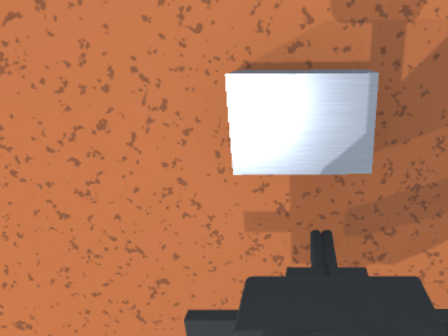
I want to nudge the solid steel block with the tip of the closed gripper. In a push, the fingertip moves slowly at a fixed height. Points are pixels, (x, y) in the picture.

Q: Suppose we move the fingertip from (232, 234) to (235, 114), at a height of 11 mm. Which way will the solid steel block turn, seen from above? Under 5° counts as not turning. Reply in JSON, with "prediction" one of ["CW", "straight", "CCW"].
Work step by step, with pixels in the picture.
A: In the picture, it goes mostly up.
The center of mass is at (301, 120).
The push's line passes left of the center of mass.
Pushing up, left of the center of mass, turns it clockwise.
Answer: {"prediction": "CW"}
